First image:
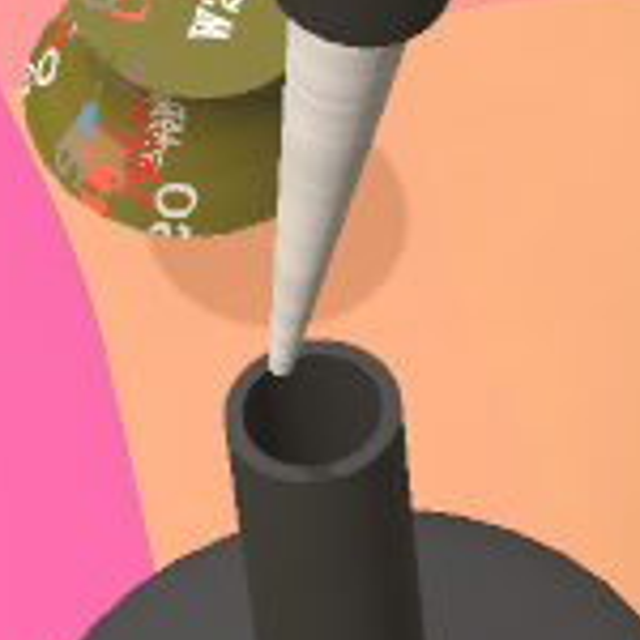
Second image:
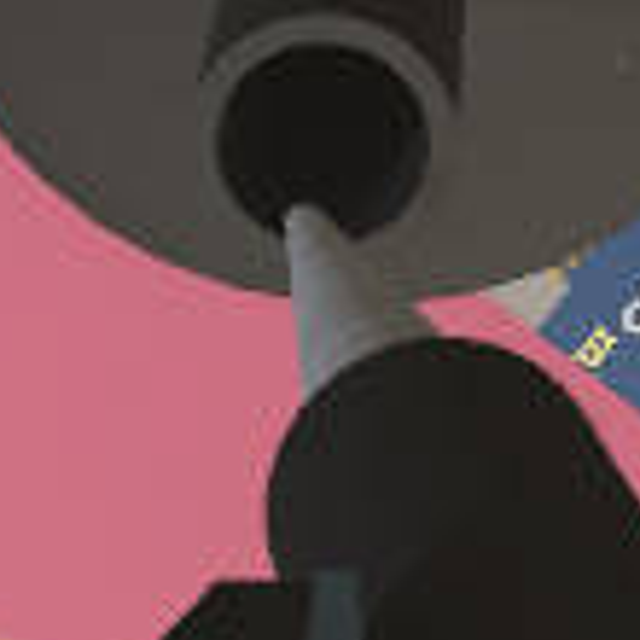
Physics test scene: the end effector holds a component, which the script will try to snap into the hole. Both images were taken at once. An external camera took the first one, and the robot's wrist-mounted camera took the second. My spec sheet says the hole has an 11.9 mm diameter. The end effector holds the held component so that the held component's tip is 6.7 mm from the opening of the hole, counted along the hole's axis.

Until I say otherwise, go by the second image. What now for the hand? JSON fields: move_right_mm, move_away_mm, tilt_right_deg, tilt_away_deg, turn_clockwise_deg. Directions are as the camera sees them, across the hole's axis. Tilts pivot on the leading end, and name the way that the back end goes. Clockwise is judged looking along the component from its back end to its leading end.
{"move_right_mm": 0.4, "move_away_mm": -2.1, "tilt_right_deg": -8, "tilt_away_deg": 9, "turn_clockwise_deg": 0}
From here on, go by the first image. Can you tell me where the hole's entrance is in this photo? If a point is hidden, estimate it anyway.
[312, 410]
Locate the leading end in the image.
[281, 365]
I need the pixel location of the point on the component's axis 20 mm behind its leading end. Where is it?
[308, 225]
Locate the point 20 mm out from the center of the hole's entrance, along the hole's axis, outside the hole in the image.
[294, 258]
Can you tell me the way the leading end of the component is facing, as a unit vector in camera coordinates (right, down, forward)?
[-0.04, 0.42, 0.91]
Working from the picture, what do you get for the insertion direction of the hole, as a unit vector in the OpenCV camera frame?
[0.14, 0.49, 0.86]
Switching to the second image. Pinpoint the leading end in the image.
[304, 222]
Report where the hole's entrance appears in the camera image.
[322, 144]
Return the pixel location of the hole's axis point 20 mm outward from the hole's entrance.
[304, 277]
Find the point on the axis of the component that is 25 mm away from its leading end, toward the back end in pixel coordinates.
[358, 338]
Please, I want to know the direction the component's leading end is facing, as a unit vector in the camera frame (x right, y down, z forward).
[-0.16, -0.08, 0.98]
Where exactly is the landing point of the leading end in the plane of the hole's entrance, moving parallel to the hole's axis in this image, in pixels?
[311, 179]
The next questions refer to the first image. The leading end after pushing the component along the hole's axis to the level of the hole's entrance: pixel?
[287, 415]
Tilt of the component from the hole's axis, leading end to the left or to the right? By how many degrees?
10° left
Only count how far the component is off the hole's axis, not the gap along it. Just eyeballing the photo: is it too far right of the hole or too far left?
It's too far left.
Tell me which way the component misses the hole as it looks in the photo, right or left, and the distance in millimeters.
Left, 2 millimeters
